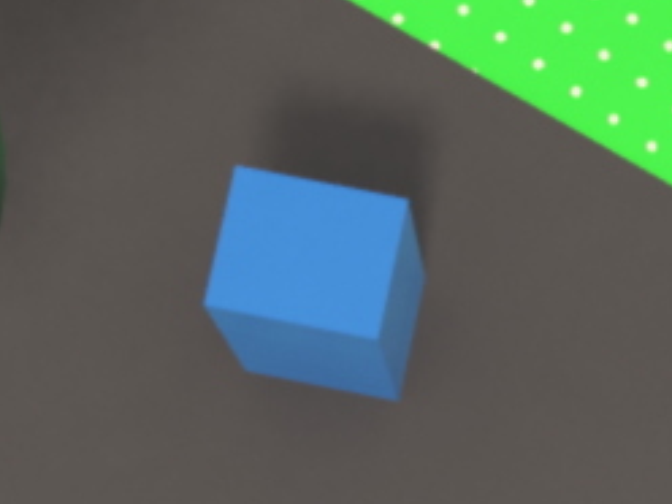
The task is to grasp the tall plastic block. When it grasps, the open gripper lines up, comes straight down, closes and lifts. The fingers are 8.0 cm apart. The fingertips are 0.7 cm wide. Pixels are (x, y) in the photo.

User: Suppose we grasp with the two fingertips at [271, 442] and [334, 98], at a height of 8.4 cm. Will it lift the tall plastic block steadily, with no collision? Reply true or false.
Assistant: true
